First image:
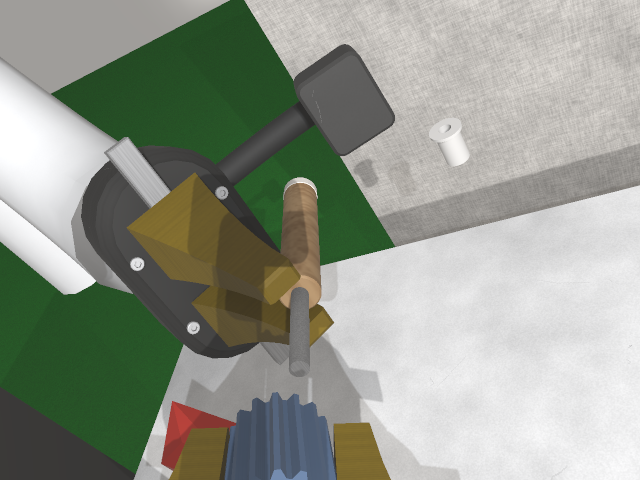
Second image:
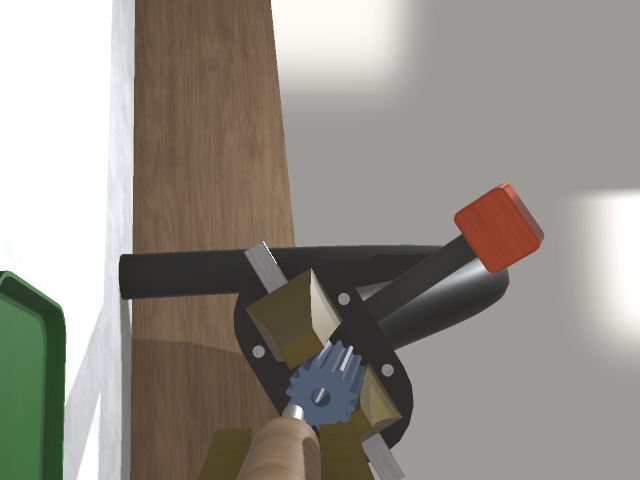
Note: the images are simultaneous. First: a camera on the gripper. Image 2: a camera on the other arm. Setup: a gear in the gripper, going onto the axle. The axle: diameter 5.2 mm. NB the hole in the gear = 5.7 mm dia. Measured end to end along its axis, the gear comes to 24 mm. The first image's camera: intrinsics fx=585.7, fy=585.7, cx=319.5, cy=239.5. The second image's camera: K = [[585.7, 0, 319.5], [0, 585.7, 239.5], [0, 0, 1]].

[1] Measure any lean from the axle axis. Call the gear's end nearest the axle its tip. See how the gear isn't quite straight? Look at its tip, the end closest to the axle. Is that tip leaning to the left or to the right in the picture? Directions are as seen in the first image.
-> Left
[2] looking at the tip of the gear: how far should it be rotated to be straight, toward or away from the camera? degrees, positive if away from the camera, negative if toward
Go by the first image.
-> -15°
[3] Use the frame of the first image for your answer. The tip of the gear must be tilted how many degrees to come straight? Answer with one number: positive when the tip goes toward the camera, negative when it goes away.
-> +15°
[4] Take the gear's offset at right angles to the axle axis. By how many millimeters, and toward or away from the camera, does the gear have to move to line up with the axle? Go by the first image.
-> 5 mm away from the camera.
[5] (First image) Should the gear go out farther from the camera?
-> Yes
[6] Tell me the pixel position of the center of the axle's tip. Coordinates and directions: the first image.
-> (299, 369)
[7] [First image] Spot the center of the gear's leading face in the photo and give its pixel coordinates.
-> (279, 437)
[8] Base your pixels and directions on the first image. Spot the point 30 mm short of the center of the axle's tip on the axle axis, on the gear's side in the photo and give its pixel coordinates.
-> (298, 472)
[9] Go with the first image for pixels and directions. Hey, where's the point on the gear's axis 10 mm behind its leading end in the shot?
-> (280, 468)
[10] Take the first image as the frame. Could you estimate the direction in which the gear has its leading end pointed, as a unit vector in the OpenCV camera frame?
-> [-0.09, -0.26, 0.96]
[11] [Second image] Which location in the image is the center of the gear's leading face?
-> (320, 397)
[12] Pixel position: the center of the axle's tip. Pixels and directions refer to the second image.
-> (293, 415)
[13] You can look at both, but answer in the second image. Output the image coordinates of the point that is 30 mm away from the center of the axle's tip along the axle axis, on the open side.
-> (297, 394)
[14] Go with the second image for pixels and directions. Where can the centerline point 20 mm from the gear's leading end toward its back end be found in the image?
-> (331, 374)
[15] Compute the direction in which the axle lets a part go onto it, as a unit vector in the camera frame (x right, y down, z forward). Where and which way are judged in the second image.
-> [0.00, -0.09, -1.00]
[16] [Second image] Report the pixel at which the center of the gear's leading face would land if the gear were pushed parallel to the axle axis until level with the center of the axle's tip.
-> (321, 416)
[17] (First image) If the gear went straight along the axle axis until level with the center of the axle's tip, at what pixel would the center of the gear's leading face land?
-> (283, 351)
